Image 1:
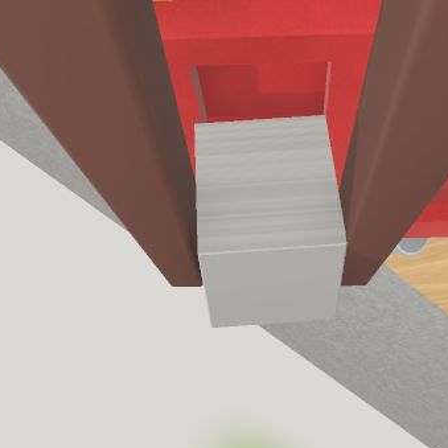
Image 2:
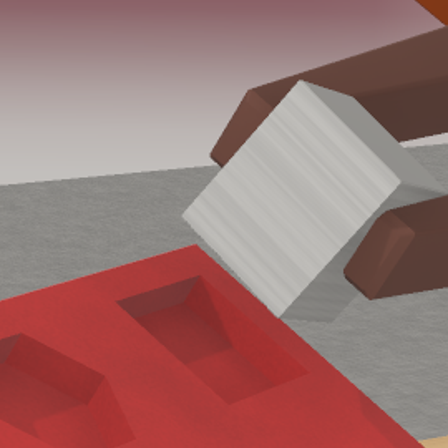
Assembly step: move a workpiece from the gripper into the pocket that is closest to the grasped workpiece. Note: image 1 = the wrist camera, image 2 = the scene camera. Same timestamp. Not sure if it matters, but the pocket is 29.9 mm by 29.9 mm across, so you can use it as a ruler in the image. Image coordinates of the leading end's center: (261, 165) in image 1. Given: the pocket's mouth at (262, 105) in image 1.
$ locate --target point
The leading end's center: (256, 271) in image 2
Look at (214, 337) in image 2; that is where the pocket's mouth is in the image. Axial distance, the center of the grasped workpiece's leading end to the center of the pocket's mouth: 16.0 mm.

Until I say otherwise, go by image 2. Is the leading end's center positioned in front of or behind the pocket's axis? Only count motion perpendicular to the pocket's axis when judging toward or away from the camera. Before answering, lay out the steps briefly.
Image 2: leading end at (256, 271), pocket at (214, 337)
Image 1: leading end at (261, 165), pocket at (262, 105)
Let g be the gap along the axis, d the offset away from image 2's camera, and s the offset to the right in image 2
s ≈ 0.2 mm
In image 2 it looks 14.7 mm out along the axis: 0.88 g + 0.47 d = 14.7
In image 1 it looks 12.6 mm out along the axis: 0.83 g - 0.51 d - 0.21 s = 12.6
Solving: g = 16.0 mm, d = 1.3 mm
Answer: Behind
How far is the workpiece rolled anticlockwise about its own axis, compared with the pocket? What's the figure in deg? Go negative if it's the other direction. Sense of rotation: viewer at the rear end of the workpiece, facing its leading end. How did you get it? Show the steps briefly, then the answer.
Across its leading end, its midline runs from (209, 221) to (304, 321)
Matched to the pocket, that would run from (209, 221) to (305, 321)
So it's rolled about 2° clockwise
Answer: -2
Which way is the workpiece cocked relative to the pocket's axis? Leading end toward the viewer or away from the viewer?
Toward
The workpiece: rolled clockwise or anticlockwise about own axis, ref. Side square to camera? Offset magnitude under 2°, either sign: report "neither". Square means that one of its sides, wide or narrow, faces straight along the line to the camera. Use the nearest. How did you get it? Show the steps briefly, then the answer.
Across its leading end, its midline runs from (209, 221) to (304, 321)
Square to the camera, that would run from (202, 222) to (310, 319)
So it's rolled about 19° clockwise
Answer: Clockwise
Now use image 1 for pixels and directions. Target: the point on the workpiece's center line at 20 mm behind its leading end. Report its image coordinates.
(268, 236)
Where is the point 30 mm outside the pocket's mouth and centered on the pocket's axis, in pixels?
(262, 225)
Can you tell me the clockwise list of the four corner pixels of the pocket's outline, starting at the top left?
(189, 66), (331, 62), (323, 138), (206, 141)
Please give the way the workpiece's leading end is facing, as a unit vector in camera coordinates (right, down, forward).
[-0.07, -0.86, 0.51]
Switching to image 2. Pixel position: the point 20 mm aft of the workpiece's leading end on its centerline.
(327, 191)
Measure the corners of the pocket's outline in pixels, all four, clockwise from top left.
(114, 301), (200, 274), (310, 372), (228, 405)
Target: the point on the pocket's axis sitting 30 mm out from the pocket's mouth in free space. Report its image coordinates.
(291, 214)
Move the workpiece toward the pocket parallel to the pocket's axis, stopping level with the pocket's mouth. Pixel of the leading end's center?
(216, 335)
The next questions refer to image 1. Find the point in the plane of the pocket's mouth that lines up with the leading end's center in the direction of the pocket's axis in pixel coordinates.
(261, 102)
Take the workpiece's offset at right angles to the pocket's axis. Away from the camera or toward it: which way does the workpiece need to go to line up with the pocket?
away
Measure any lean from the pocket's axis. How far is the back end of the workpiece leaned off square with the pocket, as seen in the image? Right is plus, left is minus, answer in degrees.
4°
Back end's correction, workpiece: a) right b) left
b
